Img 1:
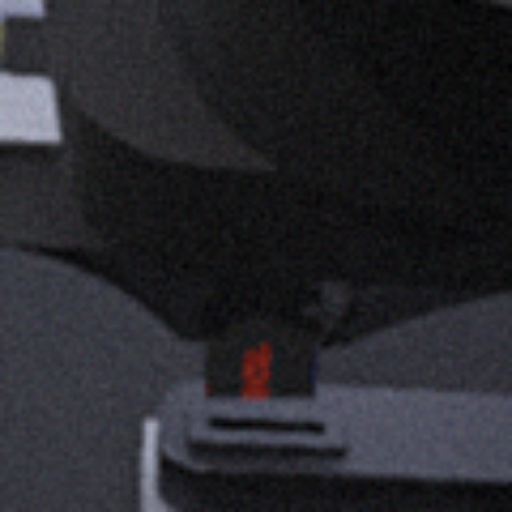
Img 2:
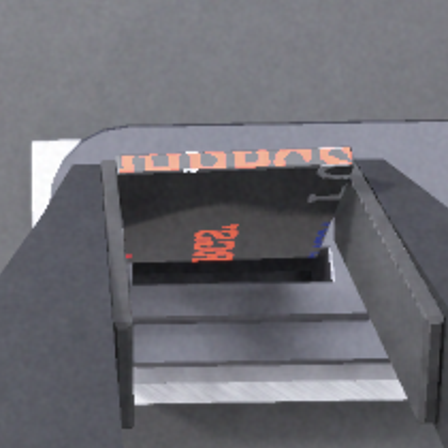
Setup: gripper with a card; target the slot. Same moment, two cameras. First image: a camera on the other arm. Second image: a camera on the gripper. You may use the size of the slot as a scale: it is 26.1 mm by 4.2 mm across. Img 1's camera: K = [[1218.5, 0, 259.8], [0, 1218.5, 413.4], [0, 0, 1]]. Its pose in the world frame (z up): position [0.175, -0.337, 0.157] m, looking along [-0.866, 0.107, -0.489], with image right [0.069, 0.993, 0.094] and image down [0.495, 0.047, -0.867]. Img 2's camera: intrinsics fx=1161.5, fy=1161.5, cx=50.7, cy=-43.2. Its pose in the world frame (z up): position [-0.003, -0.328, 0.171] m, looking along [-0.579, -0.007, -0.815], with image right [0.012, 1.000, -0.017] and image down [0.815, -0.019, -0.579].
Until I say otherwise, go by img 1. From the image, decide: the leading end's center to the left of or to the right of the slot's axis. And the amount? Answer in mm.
Left, 2.4 mm
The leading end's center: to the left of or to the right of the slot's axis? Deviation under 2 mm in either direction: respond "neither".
Left
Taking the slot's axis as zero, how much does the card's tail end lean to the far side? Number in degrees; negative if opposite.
3
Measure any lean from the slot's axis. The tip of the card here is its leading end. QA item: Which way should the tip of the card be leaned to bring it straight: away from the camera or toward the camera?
The tip should be leaned 3° away from the camera.
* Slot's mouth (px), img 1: [266, 425]
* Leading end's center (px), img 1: [259, 397]
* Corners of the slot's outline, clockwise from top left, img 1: [207, 416], [324, 422], [325, 433], [208, 428]
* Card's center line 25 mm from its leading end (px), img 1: [264, 296]
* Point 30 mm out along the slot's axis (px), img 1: [282, 310]
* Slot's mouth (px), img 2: [231, 266]
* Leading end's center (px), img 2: [219, 252]
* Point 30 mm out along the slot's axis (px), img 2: [265, 201]
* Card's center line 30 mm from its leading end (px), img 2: [233, 166]
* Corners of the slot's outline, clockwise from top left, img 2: [131, 251], [328, 248], [332, 280], [132, 284]
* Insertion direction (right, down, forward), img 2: [0.01, 0.47, 0.88]
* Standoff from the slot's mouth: 7.4 mm
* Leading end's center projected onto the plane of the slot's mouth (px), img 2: [212, 266]
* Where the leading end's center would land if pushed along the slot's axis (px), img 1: [255, 424]
